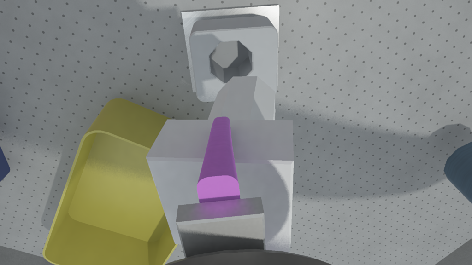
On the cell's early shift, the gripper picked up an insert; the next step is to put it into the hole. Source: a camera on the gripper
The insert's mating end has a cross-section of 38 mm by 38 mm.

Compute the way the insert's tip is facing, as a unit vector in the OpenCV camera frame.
[0.13, -0.59, 0.80]

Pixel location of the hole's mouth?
x=231, y=63

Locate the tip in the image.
x=247, y=101

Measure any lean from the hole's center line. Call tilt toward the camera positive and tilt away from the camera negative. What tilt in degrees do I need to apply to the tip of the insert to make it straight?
-3°

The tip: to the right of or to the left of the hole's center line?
Right

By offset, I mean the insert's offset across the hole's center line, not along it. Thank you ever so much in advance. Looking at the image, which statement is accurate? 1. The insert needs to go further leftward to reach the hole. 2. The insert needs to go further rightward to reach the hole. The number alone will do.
1

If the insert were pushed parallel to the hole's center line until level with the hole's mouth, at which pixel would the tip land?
x=238, y=58

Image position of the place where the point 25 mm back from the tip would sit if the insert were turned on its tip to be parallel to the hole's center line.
x=250, y=118

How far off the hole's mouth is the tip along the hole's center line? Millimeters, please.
Can't tell exactly from this far: roughly 79 to 110 mm. A closer look would settle it.
